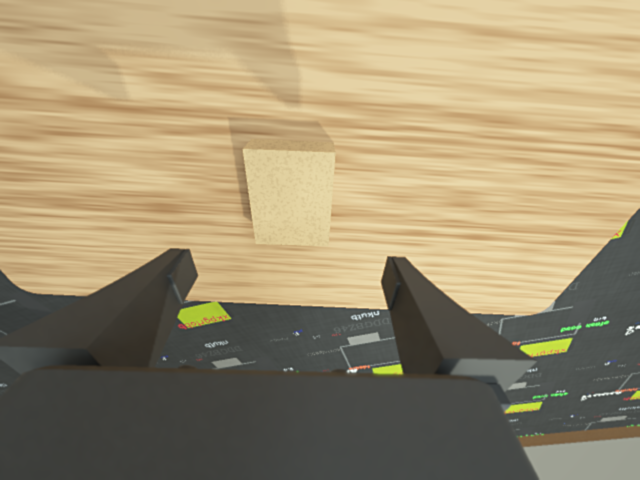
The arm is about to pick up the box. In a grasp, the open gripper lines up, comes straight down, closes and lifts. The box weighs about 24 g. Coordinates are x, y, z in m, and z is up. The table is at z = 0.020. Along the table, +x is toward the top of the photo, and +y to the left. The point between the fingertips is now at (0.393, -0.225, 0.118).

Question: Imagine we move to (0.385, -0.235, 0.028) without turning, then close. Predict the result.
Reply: A finger hits the box on the way in.

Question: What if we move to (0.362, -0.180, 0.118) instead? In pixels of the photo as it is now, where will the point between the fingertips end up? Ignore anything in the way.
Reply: (206, 310)

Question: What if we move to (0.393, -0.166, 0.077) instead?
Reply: (194, 217)

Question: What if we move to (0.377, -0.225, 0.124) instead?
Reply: (291, 300)

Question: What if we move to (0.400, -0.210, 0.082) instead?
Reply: (267, 211)
